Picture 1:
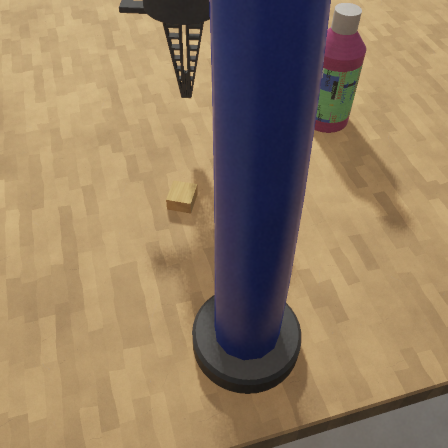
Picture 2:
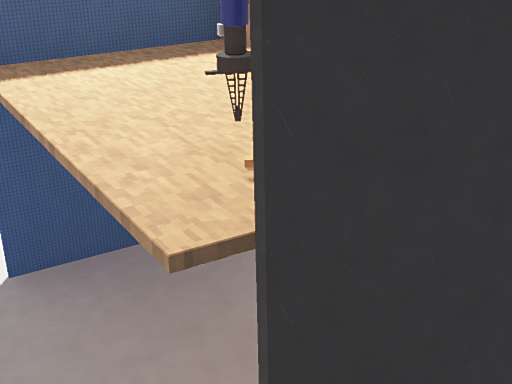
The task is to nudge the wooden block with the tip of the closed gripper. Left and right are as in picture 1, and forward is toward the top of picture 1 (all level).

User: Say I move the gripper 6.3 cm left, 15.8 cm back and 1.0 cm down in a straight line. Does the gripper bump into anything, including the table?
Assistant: No.
